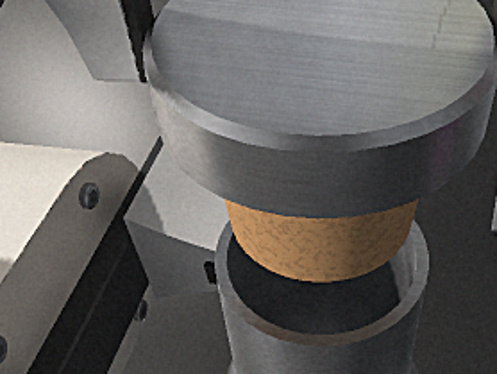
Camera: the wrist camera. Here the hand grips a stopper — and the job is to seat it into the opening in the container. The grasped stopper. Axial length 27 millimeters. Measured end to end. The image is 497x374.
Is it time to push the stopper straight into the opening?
Yes. It's lined up and straight, so push it straight in.
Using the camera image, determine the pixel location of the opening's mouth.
(321, 252)
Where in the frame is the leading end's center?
(321, 208)
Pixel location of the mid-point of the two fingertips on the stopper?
(321, 67)
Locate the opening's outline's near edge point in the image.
(321, 334)
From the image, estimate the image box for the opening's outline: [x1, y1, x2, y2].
[227, 186, 416, 334]
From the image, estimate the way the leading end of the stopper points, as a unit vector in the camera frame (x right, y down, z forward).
[0.02, 0.69, 0.72]
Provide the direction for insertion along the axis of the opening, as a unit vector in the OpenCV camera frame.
[0.02, 0.69, 0.73]
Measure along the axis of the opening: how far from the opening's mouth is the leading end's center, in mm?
9.0 mm
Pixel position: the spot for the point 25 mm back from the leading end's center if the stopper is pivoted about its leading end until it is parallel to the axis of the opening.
(320, 45)
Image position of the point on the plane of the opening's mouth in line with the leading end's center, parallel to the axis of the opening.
(321, 251)
